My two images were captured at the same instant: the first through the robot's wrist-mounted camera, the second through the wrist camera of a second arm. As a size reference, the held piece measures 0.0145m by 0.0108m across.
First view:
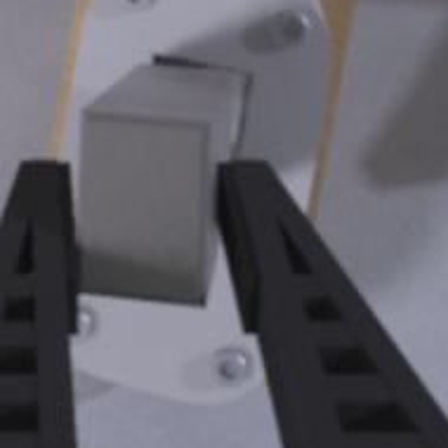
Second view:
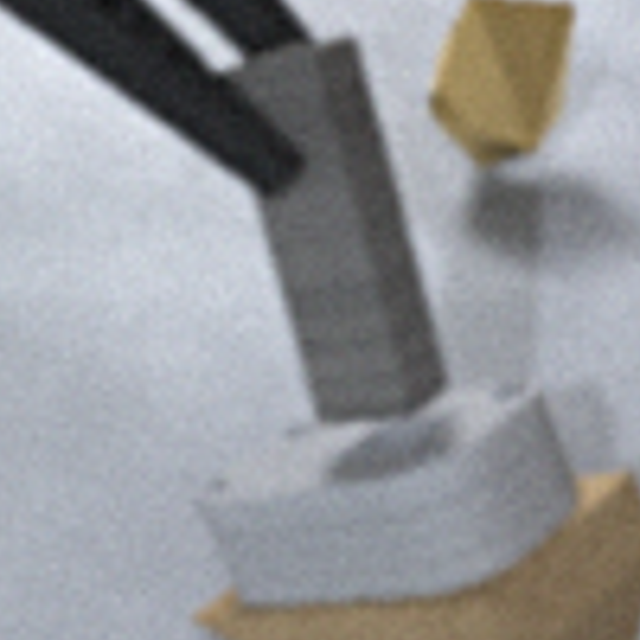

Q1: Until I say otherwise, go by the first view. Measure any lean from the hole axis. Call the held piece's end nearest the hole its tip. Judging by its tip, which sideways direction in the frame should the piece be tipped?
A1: Left
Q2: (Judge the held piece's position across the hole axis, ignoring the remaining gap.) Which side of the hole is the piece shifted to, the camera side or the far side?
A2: The camera side, 0.6 mm.
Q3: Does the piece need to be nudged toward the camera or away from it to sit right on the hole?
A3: Away from it
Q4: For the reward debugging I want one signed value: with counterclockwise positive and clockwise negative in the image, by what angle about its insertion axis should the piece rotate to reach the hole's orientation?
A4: -9°
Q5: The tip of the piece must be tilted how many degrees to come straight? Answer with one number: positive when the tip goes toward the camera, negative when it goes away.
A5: +8°
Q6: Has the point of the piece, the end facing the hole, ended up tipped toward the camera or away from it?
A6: Away from it
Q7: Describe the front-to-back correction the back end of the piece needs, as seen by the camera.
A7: Leaning away from the camera
